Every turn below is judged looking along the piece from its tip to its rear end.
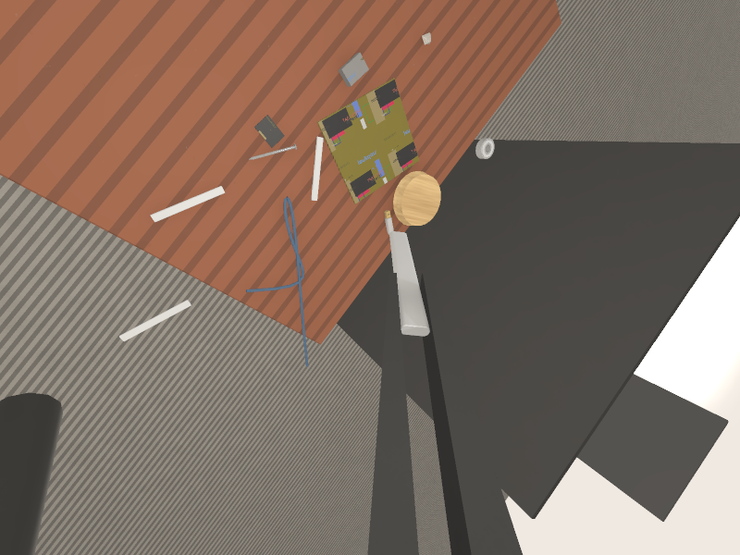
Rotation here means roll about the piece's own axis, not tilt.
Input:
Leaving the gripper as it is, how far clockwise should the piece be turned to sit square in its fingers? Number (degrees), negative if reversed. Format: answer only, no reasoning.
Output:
+6
